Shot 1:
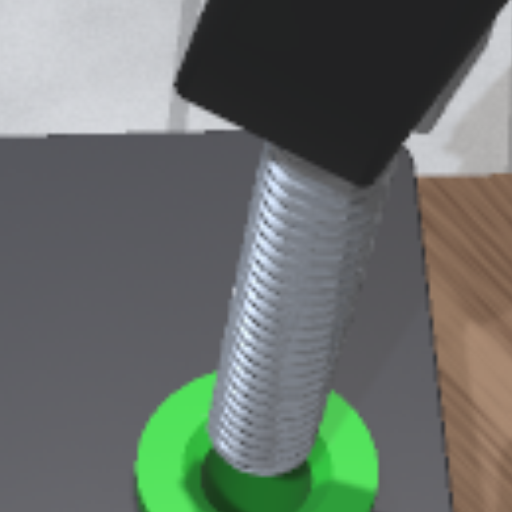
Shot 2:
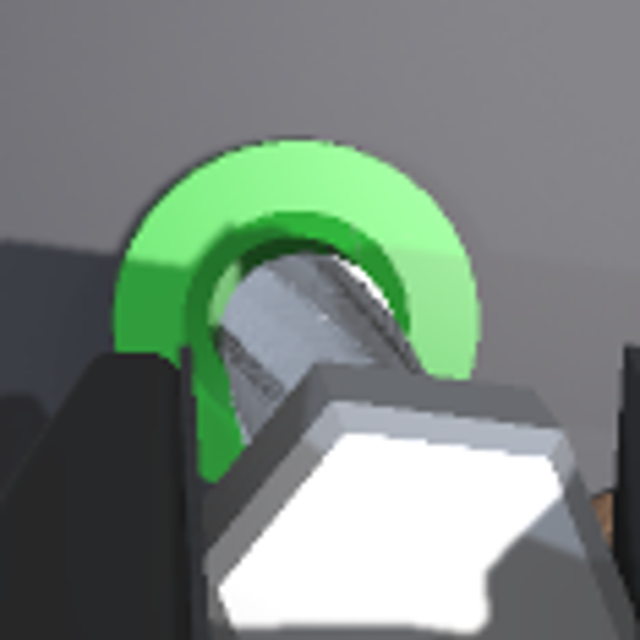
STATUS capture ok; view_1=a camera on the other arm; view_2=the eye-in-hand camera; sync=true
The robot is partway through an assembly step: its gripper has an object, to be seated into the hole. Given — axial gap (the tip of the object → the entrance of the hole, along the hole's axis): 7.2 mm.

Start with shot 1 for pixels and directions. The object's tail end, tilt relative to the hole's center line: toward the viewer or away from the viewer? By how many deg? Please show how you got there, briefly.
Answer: If it were straight, the object would be seen about 34° from end-on
It's seen about 33° from end-on
Its tail end leans 34 - 33 = 1° toward the viewer, so its leading end points away from the viewer
=> toward, 1°
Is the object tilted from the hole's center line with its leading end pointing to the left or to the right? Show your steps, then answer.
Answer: Leading end at x=261, y=430
30 mm back along its center line: x=303, y=261
If it were straight, that would be at x=281, y=253
The difference has a component of 22.5 px to the right
At about 10.64 px/mm, that's 22.5 / 10.64 = 2.1 mm
Its tail end leans asin(2.1 / 30) = 4° that way, so its leading end points to the left
=> left
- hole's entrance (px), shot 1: x=257, y=467
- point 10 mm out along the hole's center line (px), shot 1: x=263, y=415
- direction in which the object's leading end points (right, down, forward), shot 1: [-0.06, 0.41, 0.91]
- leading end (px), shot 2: x=304, y=334
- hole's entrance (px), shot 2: x=296, y=322
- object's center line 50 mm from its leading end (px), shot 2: x=373, y=503
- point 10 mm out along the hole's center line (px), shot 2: x=307, y=338
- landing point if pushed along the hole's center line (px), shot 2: x=296, y=323
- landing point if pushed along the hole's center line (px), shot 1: x=257, y=467
